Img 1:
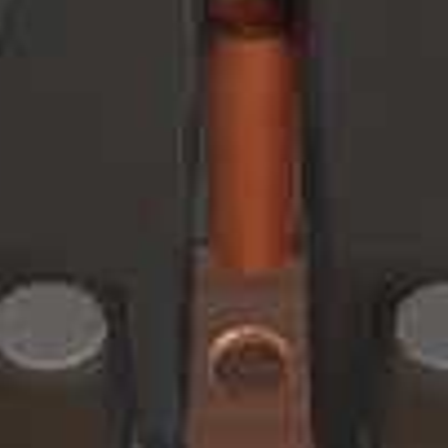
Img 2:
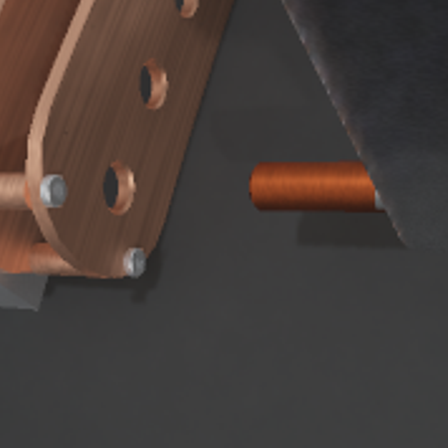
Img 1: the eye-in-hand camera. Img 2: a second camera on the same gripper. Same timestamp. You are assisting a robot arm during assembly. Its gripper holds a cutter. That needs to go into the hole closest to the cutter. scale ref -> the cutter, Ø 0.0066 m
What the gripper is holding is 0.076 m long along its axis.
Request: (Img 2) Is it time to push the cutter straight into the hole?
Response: Yes. It's lined up and straight, so guide it straight in.
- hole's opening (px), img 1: (250,362)
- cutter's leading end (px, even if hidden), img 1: (249,246)
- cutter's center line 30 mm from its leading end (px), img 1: (250,34)
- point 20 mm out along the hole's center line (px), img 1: (250,264)
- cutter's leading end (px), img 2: (257,186)
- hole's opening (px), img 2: (119,187)
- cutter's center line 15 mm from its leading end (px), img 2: (360,186)
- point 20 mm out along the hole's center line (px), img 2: (236,186)
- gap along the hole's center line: 23.2 mm
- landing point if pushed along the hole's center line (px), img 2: (119,187)
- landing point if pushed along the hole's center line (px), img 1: (249,362)
